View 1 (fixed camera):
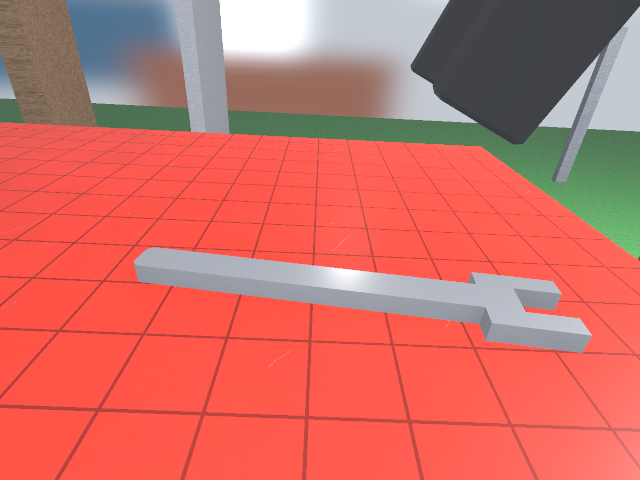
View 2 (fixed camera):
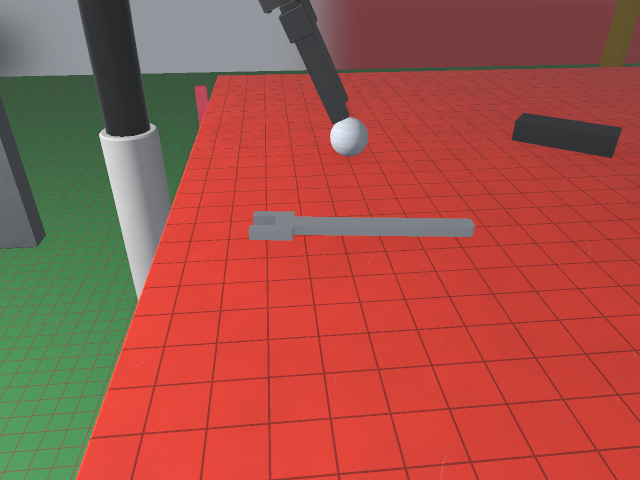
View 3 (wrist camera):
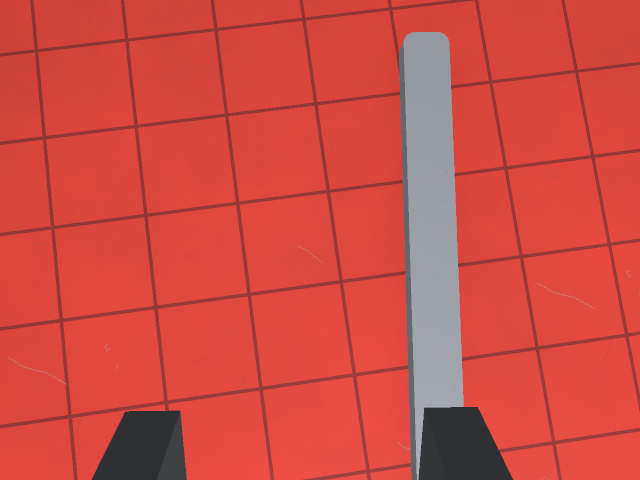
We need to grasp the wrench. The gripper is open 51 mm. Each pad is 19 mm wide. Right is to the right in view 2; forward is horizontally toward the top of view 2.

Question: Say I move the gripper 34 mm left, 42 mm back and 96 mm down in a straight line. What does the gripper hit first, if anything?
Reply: Nothing
